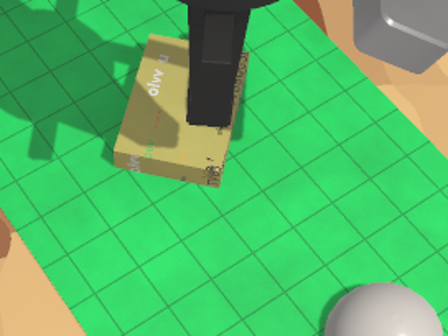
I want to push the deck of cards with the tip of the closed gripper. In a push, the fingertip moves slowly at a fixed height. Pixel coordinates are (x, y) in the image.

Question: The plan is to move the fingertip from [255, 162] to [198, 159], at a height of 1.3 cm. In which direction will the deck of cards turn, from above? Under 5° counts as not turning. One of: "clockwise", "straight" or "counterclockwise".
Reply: clockwise
